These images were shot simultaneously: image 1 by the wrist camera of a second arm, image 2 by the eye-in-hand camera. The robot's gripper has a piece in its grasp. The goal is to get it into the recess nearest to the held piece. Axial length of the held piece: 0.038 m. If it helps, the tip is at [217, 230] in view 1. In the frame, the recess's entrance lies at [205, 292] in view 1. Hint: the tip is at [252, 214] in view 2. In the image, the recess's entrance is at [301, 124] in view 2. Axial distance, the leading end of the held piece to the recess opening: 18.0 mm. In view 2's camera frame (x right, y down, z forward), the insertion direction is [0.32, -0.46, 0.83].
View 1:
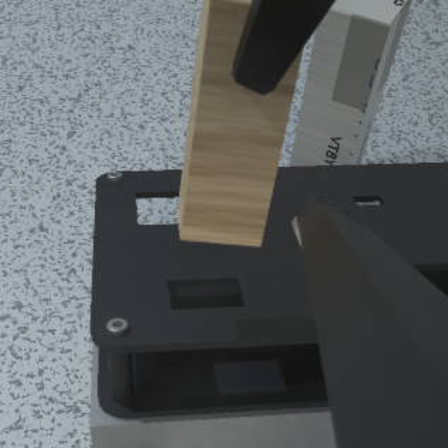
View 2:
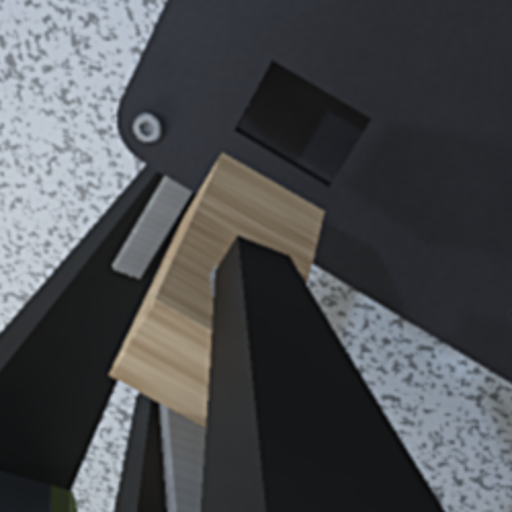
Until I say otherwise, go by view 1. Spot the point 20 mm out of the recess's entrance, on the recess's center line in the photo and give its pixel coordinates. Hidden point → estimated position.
[208, 204]

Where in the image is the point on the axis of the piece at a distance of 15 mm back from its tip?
[230, 150]

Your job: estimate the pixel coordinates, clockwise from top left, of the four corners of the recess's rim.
[167, 280], [237, 277], [246, 306], [171, 309]

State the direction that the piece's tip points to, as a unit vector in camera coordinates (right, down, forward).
[-0.13, 0.76, 0.64]

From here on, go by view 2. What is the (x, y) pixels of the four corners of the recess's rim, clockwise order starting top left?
[272, 59], [371, 118], [329, 187], [234, 130]

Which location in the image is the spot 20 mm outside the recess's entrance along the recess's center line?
[266, 173]

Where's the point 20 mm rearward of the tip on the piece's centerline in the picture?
[226, 289]

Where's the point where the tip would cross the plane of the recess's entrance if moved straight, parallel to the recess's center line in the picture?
[284, 168]

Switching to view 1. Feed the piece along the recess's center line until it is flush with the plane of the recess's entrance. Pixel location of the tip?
[214, 310]

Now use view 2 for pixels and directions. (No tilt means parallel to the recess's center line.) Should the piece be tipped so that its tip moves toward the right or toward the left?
Its tip should move toward the right.

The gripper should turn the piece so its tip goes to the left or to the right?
So the tip goes to the right.

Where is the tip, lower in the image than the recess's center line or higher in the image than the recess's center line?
lower

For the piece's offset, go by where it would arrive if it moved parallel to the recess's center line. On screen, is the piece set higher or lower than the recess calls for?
lower

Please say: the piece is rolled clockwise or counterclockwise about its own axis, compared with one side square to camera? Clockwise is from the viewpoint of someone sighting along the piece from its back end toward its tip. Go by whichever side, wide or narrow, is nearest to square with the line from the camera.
clockwise

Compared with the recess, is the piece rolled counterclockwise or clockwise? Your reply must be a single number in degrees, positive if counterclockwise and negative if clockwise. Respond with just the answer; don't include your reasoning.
-2

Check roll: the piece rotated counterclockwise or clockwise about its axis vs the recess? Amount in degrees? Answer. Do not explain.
2 degrees clockwise

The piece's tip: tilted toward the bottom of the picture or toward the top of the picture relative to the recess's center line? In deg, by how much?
3 degrees up

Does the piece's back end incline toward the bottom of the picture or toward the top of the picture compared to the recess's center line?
down
